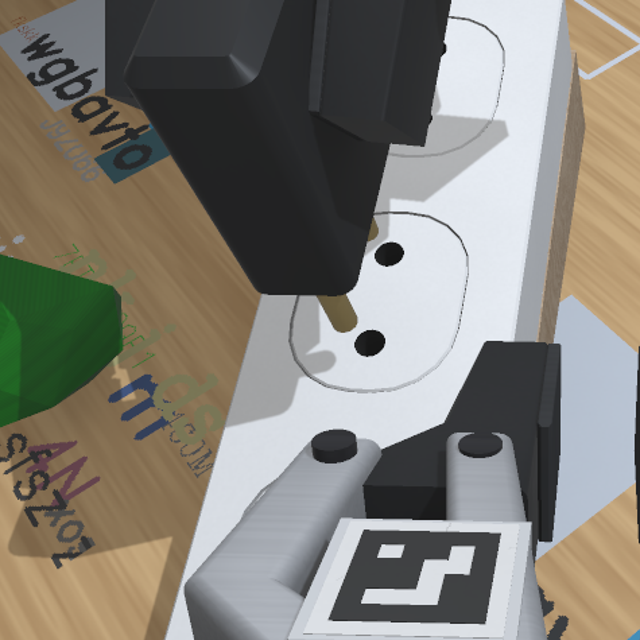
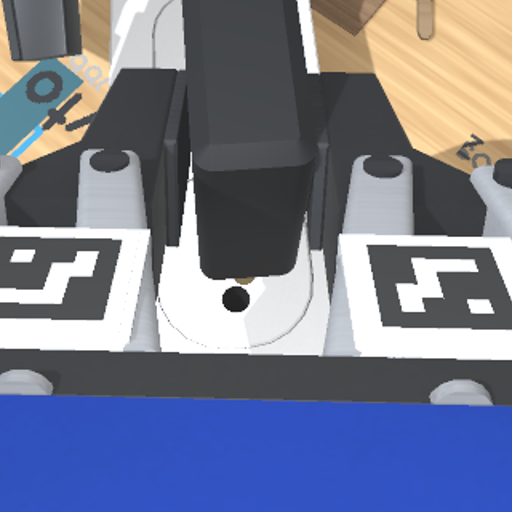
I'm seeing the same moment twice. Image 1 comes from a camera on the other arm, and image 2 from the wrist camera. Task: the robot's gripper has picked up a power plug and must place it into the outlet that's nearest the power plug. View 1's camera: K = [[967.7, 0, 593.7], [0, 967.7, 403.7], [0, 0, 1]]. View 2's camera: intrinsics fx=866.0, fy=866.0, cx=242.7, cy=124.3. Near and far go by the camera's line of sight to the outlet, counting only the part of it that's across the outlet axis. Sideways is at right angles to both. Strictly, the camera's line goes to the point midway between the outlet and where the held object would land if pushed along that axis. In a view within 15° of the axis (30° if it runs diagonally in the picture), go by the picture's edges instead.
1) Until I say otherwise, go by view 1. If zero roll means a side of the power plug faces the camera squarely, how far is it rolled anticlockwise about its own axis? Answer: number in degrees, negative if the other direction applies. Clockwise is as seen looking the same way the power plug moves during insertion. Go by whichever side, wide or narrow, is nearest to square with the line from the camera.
-30.6
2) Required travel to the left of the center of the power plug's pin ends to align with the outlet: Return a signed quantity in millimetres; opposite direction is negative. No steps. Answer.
-2.0
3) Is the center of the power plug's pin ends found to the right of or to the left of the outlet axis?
left
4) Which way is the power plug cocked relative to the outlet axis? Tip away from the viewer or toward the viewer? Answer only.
toward
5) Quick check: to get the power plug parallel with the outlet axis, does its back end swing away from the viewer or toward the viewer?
toward
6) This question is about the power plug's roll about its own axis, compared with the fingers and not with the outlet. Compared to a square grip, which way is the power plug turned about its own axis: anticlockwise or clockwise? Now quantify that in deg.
anticlockwise, 5.9 degrees
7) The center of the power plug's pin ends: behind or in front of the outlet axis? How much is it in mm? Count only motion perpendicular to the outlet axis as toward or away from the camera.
in front, 0.5 mm
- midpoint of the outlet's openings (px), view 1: (379, 297)
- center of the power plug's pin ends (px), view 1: (357, 277)
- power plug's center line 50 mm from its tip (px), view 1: (246, 41)
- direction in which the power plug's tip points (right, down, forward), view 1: [0.07, 0.49, 0.87]
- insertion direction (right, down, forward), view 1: [0.06, 0.44, 0.89]
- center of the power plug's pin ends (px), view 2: (239, 227)
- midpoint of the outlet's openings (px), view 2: (233, 254)
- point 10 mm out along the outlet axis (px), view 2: (233, 232)
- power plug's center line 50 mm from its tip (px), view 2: (244, 88)
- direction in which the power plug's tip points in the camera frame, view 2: [-0.02, 0.50, 0.87]
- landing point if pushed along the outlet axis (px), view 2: (239, 246)
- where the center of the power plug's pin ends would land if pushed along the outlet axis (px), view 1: (370, 304)
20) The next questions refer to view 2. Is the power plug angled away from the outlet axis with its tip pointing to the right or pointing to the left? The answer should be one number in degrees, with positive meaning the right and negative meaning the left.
-0.5
